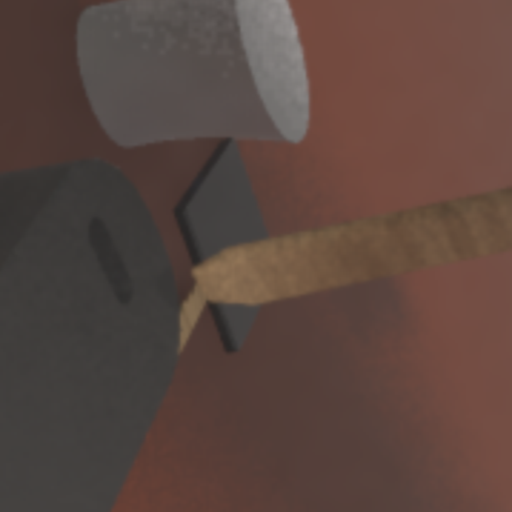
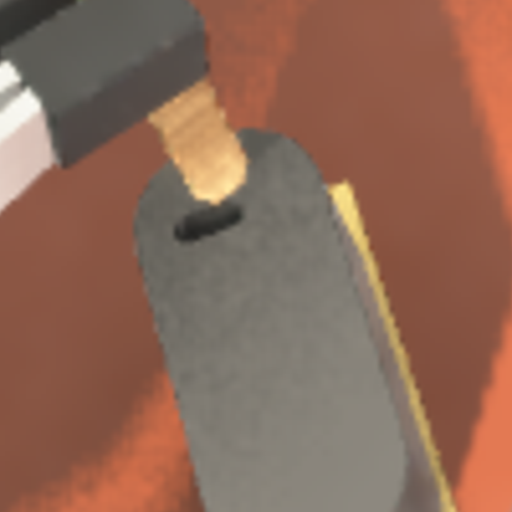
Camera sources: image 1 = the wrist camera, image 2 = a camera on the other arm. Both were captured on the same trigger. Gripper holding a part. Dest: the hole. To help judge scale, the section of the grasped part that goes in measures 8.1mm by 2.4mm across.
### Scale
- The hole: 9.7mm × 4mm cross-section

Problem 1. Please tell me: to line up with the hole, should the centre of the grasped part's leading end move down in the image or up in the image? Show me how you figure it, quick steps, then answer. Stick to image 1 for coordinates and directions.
Leading end at (202, 284), hole at (111, 261)
Gap along the axis ≈ 7.9 mm
Pushed straight in, it lands at (128, 296)
Its miss has a component of 37.1 px down in the image
Scale that way ≈ 10.12 px/mm
Offset = 37.1 / 10.12 = 3.7 mm
Answer: up

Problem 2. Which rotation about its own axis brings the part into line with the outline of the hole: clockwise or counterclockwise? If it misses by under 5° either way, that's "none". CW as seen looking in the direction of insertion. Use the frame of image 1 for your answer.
clockwise

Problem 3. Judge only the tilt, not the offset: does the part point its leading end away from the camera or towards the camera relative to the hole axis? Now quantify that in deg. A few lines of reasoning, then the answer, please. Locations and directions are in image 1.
Leading end at (202, 284)
20 mm back along its center line: (399, 242)
If it were straight, that would be at (396, 254)
The difference has a component of 5.6 px away from the camera
At about 3.0 px/mm, that's 5.6 / 3.0 = 1.9 mm
Its rear end leans asin(1.9 / 20) = 5° that way, so its leading end points towards the camera
Answer: towards, 5°

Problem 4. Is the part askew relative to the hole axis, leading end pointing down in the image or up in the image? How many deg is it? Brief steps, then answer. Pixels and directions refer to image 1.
Leading end at (202, 284)
20 mm back along its center line: (399, 242)
If it were straight, that would be at (396, 254)
The difference has a component of 10.5 px up in the image
At about 10.16 px/mm, that's 10.5 / 10.16 = 1.0 mm
Its rear end leans asin(1.0 / 20) = 3° that way, so its leading end points down in the image
Answer: down, 3°

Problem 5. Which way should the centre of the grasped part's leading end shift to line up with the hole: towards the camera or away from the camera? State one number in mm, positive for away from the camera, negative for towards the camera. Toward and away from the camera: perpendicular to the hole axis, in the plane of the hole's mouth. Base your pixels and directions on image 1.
-2.2

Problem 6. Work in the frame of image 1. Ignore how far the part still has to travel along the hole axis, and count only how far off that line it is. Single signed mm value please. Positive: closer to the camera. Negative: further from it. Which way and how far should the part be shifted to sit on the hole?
2.2
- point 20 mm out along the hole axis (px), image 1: (305, 230)
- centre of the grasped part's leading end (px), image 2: (227, 188)
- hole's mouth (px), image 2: (209, 221)
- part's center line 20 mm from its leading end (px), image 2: (188, 118)
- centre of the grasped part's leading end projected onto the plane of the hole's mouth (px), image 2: (239, 208)

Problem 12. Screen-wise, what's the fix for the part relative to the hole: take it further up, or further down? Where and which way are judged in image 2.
Take it further down on the screen.

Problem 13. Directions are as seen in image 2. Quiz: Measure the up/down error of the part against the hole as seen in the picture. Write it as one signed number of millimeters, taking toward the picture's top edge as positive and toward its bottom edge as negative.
+1.7 mm
